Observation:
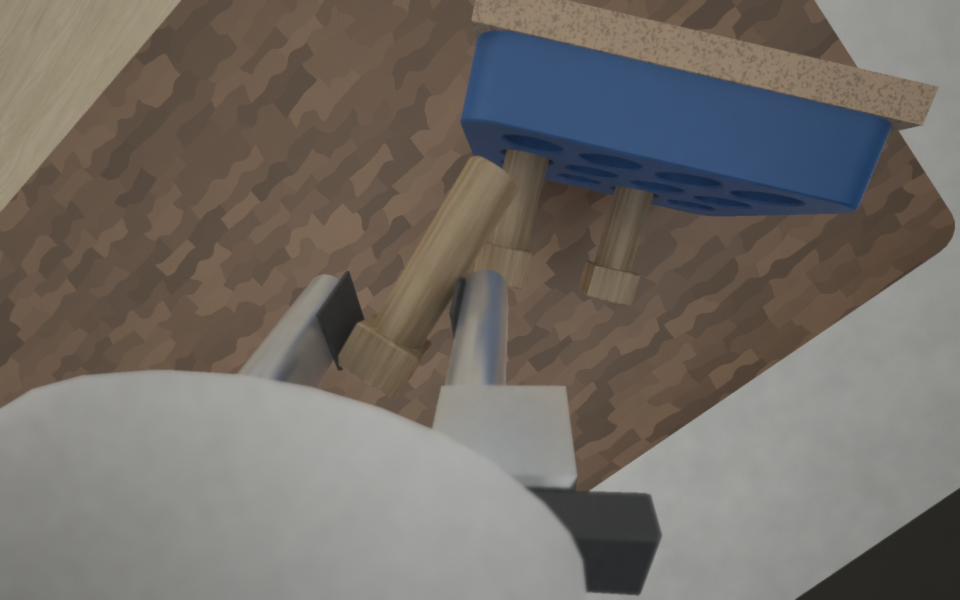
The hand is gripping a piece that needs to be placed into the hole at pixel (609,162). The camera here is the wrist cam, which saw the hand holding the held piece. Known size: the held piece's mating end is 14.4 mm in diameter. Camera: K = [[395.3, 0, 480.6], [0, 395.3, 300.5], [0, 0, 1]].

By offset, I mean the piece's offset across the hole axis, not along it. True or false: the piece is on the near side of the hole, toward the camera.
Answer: True

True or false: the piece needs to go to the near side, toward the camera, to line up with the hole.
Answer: False

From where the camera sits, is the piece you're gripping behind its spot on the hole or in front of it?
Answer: In front

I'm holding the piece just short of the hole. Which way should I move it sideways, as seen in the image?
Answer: Right.

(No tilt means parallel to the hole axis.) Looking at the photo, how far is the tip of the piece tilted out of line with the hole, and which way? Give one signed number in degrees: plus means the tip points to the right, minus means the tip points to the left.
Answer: 19°

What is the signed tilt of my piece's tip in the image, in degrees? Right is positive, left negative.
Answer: 19°

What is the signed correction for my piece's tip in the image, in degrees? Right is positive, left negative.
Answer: -19°

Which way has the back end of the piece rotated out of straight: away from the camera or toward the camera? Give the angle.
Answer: Toward the camera, 3°

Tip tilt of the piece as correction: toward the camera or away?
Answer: As correction, the tip should be tilted 3° toward the camera.
